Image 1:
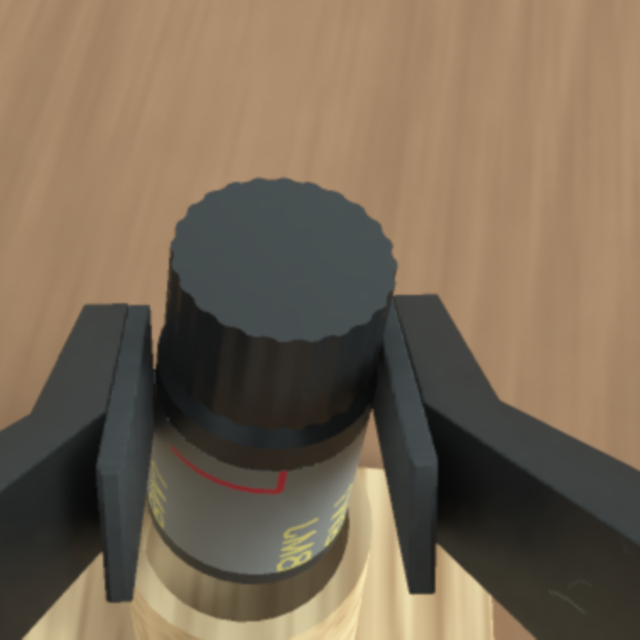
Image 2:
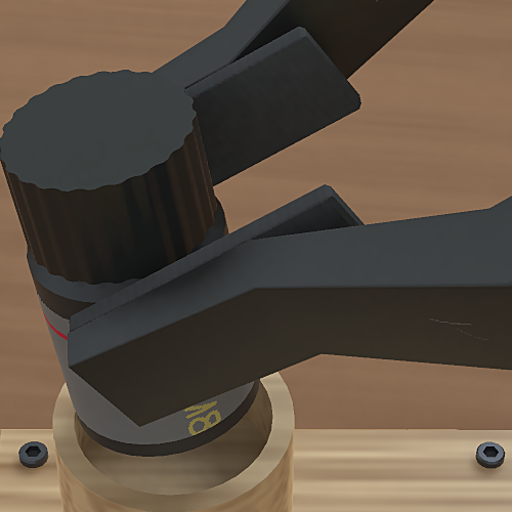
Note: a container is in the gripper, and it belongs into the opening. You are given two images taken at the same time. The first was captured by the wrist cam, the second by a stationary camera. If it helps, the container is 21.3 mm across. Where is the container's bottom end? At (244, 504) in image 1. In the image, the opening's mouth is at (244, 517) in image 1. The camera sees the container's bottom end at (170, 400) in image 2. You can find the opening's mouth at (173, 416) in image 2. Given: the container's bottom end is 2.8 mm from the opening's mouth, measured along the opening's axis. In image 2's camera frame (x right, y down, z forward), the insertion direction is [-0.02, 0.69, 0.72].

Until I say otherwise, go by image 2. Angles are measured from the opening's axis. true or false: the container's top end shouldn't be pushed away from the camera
true

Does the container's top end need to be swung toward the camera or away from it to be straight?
The top end needs to be swung toward the camera.

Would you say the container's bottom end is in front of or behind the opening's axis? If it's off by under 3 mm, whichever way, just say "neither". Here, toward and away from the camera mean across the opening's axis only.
neither

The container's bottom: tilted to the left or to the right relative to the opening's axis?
Right

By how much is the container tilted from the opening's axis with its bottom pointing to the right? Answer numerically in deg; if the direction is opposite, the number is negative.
+9

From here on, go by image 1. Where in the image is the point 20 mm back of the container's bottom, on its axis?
(263, 387)

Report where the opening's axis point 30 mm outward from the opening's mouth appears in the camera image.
(244, 378)

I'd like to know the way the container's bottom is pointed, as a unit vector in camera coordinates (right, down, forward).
[-0.08, 0.76, 0.65]

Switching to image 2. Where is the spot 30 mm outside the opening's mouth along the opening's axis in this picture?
(164, 227)

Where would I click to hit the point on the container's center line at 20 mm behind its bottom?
(134, 268)

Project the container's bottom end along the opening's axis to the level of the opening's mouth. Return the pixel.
(171, 416)

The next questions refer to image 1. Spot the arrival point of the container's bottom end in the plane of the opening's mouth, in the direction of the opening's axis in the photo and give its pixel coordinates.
(244, 515)

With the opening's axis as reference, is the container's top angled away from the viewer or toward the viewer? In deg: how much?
Away, 9 degrees

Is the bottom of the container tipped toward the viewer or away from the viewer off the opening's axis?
Toward
